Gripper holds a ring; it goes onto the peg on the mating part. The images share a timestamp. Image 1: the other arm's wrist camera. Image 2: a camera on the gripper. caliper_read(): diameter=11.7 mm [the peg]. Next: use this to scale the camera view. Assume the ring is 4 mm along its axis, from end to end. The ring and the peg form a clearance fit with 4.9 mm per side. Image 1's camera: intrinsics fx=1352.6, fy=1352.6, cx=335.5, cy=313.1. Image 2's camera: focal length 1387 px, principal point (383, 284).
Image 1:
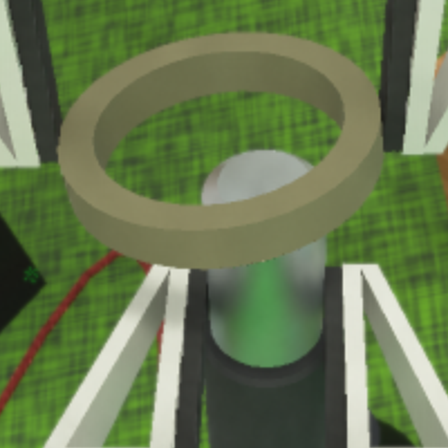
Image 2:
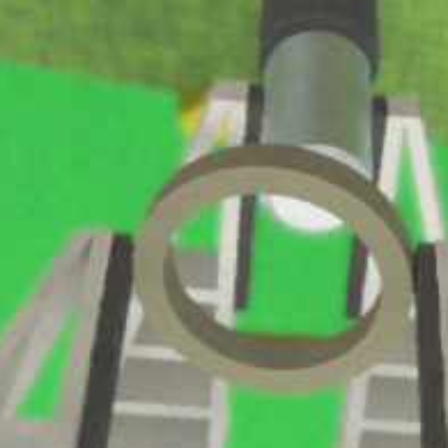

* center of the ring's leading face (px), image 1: (226, 163)
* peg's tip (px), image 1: (264, 183)
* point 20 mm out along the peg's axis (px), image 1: (262, 12)
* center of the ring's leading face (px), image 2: (278, 259)
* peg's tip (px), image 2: (314, 198)
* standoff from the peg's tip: 5.9 mm
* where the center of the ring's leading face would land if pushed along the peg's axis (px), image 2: (280, 219)
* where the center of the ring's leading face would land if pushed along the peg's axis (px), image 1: (228, 209)
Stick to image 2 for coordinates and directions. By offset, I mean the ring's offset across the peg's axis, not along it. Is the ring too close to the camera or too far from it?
Too far
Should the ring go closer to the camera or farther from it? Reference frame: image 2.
Closer
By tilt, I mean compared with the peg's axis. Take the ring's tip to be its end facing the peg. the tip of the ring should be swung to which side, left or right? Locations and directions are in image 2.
left
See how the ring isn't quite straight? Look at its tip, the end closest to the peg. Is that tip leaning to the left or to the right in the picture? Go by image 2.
Right
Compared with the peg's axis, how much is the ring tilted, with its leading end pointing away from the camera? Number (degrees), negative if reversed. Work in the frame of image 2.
8
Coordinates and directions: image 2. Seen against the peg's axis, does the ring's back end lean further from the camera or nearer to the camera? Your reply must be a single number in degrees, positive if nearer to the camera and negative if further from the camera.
8
